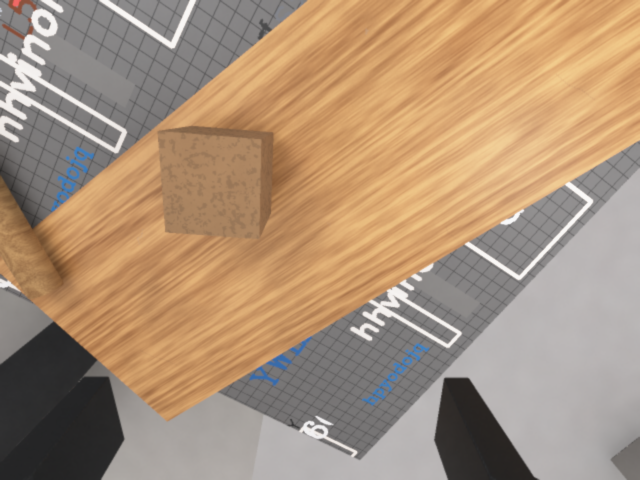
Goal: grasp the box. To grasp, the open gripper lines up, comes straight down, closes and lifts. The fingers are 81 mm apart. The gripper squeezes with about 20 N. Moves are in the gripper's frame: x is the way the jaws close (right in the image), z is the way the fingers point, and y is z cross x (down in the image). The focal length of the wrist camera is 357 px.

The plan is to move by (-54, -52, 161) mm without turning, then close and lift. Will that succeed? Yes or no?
Yes
